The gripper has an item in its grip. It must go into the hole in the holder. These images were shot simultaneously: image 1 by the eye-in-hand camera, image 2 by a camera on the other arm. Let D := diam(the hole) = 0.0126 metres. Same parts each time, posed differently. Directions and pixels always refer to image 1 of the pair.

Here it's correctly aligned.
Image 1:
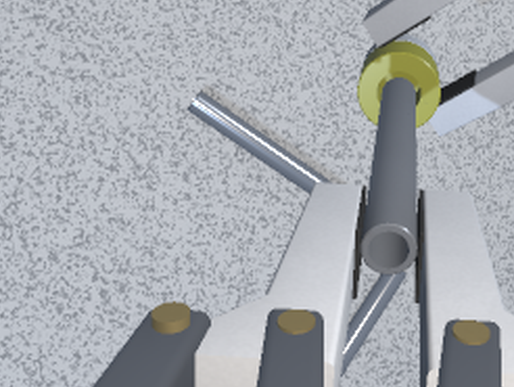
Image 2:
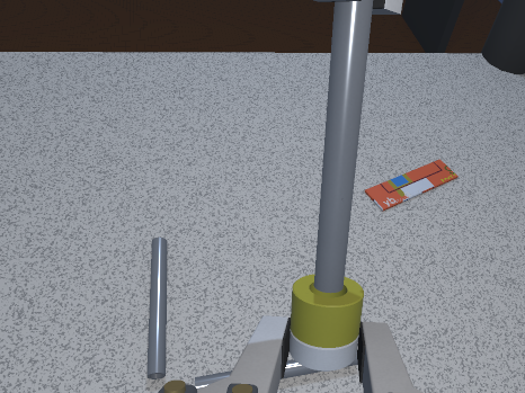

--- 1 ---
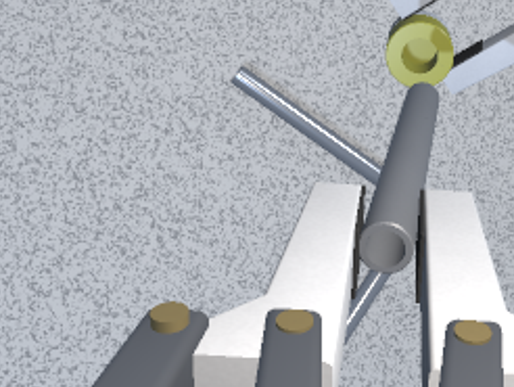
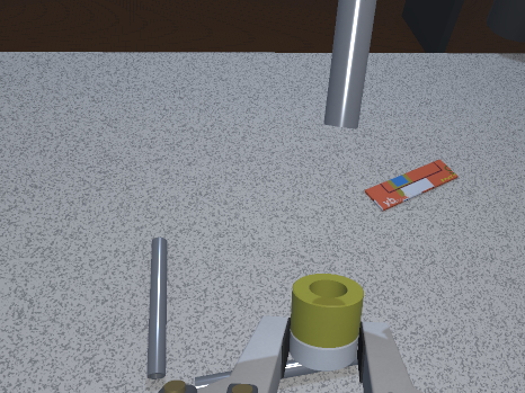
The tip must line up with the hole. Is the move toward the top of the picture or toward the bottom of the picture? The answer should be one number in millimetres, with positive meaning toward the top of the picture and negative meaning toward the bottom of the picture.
0.4

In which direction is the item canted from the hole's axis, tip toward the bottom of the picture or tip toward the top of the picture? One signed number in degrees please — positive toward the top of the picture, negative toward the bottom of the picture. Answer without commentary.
0

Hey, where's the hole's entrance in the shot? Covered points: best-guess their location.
(419, 56)

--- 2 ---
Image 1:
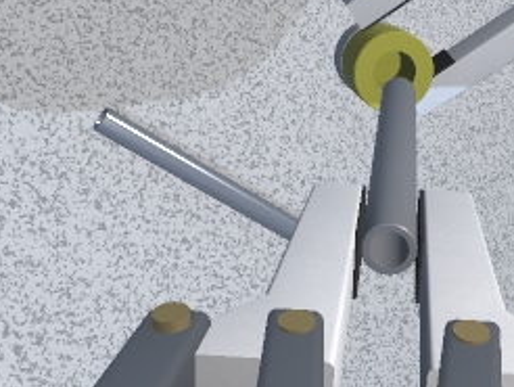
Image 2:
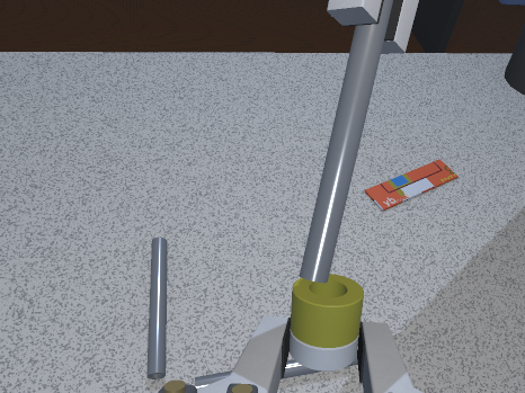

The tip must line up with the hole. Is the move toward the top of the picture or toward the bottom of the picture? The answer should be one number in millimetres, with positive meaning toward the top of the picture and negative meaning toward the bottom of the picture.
5.8

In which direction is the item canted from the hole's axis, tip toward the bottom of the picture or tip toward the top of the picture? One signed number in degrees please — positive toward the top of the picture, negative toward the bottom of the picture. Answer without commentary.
2

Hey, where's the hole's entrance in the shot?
(394, 72)
